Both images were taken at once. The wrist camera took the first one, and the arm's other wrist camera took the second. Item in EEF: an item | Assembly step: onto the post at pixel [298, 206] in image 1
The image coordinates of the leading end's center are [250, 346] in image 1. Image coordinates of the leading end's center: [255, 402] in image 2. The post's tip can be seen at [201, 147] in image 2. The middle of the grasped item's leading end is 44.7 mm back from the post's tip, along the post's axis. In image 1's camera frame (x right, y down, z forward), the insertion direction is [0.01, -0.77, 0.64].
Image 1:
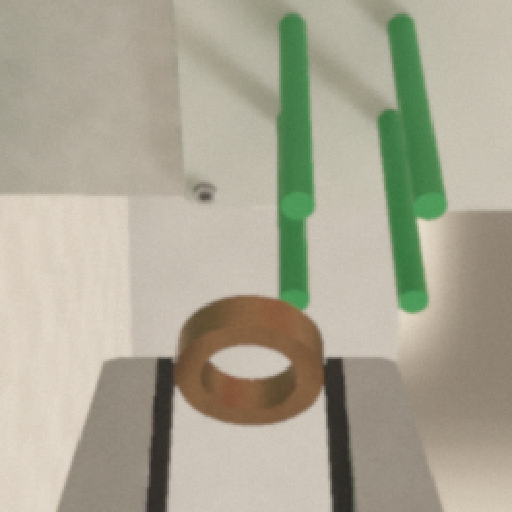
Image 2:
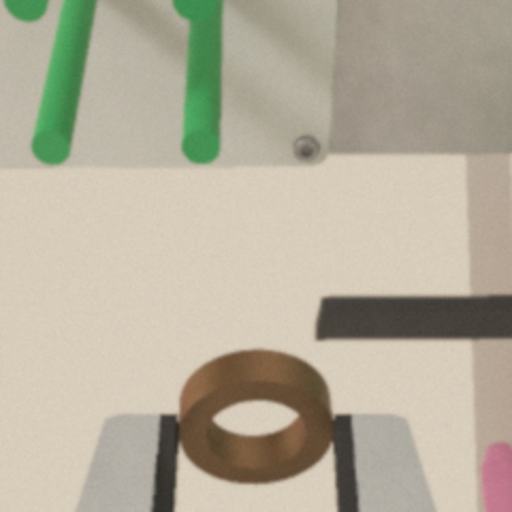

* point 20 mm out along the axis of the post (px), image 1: [300, 283]
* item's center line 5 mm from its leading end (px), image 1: [249, 373]
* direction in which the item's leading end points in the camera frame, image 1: [0.04, -0.77, 0.64]
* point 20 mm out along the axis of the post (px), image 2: [197, 227]
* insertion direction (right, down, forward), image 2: [-0.01, -0.77, 0.64]
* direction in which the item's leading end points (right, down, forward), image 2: [-0.04, -0.77, 0.64]
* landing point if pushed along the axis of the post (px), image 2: [252, 204]
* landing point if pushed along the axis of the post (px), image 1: [253, 155]

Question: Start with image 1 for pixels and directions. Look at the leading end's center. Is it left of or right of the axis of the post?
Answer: left

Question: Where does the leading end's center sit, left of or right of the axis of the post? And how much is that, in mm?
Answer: left, 8 mm

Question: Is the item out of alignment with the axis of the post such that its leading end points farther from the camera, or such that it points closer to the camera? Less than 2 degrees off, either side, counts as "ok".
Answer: ok

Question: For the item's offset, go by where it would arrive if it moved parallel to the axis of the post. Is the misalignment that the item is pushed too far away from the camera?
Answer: No

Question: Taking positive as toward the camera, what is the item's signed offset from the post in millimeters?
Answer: +11 mm
